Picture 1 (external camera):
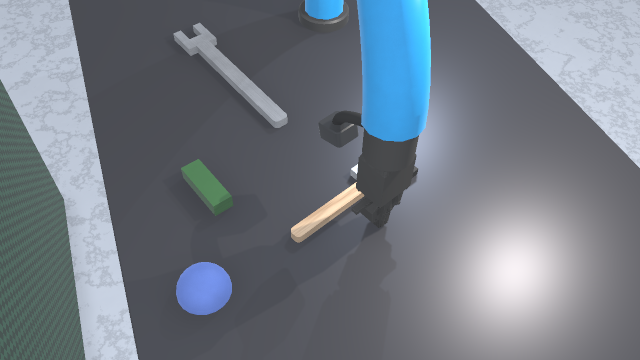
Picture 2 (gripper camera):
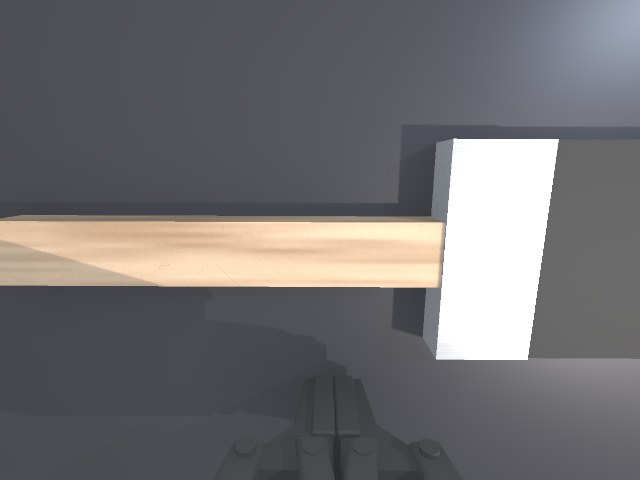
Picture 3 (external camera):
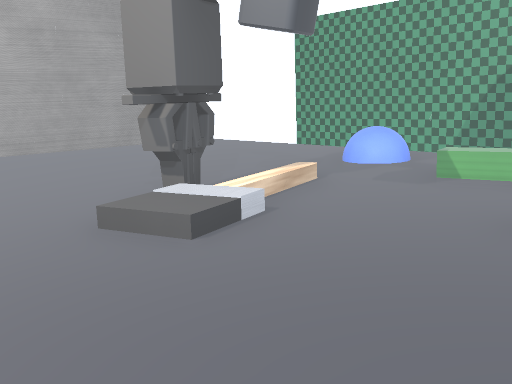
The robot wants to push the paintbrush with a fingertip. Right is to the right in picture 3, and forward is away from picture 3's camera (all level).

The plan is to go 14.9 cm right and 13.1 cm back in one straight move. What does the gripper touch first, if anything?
The paintbrush
